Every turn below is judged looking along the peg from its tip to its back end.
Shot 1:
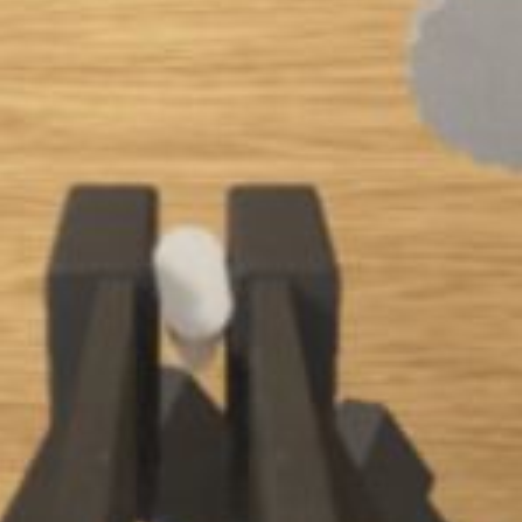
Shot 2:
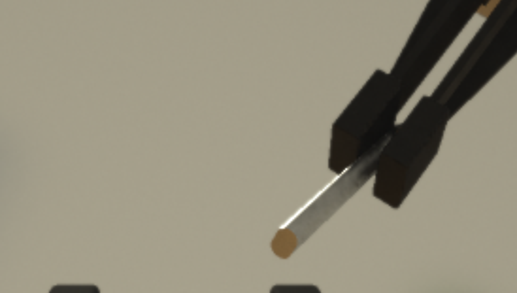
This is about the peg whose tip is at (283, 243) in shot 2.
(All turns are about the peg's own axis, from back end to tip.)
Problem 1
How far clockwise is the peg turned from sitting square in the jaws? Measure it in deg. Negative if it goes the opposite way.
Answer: 9
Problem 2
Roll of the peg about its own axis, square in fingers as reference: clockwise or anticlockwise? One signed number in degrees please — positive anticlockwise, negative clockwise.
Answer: -9
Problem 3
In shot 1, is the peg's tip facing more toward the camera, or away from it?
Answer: away
